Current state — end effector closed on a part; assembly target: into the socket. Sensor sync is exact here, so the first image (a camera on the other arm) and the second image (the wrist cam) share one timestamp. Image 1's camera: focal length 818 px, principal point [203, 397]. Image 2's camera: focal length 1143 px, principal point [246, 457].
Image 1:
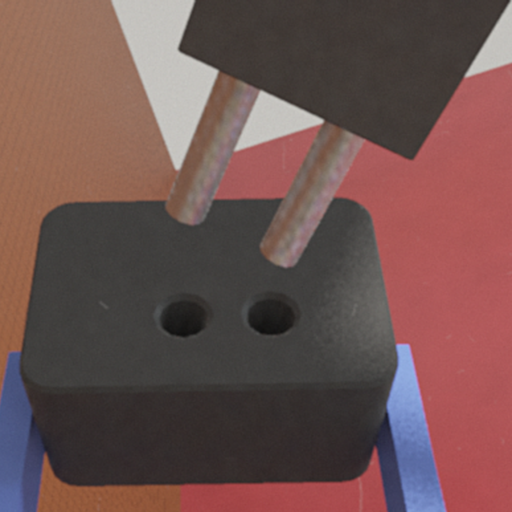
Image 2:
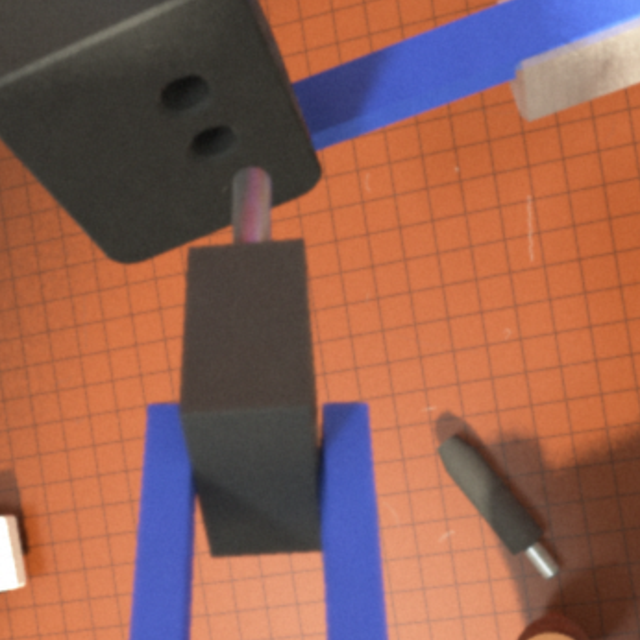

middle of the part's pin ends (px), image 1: [231, 232]
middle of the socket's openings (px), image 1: [227, 314]
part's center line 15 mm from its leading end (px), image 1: [286, 118]
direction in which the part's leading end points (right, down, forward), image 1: [-0.36, 0.66, 0.66]
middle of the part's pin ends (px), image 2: [256, 220]
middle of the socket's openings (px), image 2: [200, 122]
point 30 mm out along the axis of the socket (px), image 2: [260, 309]
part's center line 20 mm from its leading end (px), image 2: [256, 328]
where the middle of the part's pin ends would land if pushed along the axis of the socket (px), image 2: [221, 111]
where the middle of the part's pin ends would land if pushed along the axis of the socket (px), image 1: [230, 331]

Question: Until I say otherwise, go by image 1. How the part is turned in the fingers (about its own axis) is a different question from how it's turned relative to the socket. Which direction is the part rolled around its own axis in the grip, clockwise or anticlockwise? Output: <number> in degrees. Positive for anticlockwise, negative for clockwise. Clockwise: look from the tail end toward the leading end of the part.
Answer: 5

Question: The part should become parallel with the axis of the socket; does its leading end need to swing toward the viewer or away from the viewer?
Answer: away

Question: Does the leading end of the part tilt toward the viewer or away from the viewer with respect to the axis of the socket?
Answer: toward

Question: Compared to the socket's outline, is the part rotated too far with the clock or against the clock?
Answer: with

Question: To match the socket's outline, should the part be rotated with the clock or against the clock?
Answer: against

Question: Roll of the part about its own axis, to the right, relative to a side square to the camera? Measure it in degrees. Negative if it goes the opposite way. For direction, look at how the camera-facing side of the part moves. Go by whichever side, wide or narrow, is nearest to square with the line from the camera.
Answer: 4

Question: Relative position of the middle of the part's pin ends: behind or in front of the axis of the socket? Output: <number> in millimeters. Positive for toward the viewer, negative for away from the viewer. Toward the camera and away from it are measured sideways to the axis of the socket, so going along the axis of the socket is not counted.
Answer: 3.1

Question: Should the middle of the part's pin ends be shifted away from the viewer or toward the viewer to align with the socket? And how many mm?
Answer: 3.1 mm away

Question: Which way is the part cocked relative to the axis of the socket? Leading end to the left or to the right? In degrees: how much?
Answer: 21° left

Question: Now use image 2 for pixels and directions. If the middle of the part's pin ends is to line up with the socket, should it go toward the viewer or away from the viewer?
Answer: away

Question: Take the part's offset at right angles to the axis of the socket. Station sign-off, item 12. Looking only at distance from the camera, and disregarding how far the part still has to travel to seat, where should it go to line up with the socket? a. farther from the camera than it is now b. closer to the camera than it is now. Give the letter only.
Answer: a

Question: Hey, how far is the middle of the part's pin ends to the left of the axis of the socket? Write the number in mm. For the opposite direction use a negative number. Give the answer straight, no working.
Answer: -3.0

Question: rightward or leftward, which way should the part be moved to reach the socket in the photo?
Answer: leftward
